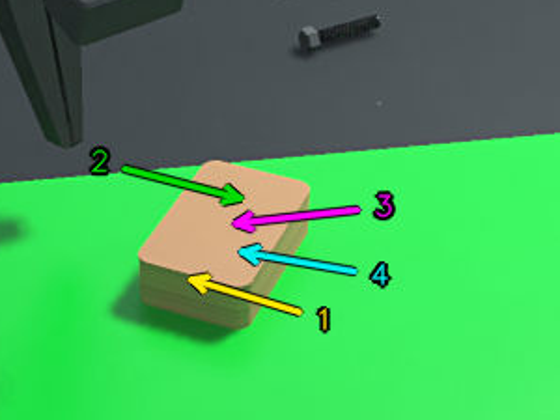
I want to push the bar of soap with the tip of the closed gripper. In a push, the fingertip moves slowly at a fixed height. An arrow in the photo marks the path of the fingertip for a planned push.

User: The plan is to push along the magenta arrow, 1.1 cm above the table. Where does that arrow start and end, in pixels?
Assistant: From (357, 209) to (236, 223)

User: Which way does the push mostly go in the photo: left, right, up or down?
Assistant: left

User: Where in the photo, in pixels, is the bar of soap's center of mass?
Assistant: (226, 241)

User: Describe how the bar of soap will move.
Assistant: It slides, and turns counterclockwise by about 25° (seen from above).
